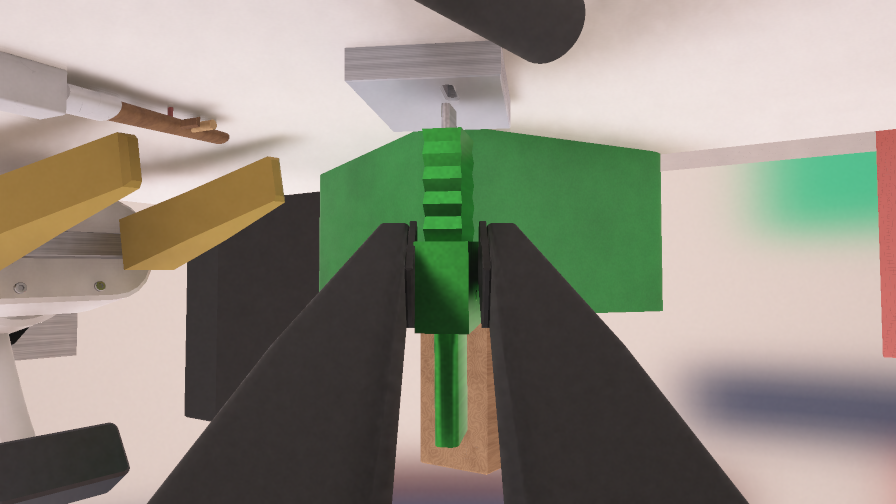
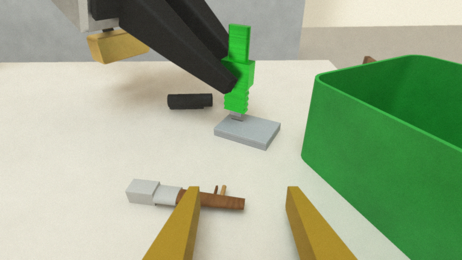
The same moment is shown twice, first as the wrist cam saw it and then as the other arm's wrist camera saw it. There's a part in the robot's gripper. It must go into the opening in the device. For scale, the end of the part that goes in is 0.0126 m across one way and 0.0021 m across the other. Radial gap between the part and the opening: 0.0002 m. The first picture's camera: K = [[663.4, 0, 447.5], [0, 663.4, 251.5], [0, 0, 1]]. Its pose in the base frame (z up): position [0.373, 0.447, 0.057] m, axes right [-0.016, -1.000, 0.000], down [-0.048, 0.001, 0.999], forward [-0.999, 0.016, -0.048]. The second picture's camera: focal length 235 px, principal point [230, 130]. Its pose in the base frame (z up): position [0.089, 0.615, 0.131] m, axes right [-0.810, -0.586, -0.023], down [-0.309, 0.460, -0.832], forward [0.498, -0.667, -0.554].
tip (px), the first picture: [449, 107]
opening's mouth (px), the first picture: [449, 93]
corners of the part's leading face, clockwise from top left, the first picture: [440, 103], [449, 102], [456, 112], [449, 112]
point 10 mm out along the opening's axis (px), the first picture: [449, 131]
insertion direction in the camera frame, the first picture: [0.00, -1.00, 0.05]
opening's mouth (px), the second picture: [237, 119]
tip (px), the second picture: [235, 115]
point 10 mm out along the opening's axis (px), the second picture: [236, 110]
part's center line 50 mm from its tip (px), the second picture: [237, 66]
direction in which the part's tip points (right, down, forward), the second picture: [-0.03, 0.82, 0.58]
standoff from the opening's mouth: 4 mm
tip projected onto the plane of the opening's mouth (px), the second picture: [235, 118]
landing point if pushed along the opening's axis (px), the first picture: [449, 91]
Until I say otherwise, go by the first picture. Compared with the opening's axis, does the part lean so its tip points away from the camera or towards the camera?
towards
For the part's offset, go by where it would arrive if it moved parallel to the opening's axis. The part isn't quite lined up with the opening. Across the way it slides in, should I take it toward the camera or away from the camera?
away
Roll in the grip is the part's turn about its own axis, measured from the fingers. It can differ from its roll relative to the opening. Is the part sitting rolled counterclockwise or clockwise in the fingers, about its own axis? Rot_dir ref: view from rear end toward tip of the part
counterclockwise
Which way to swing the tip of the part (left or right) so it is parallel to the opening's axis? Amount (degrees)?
0 degrees
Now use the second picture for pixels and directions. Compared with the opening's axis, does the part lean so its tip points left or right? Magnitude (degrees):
left, 3 degrees
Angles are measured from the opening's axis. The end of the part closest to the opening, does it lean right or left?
It leans left.
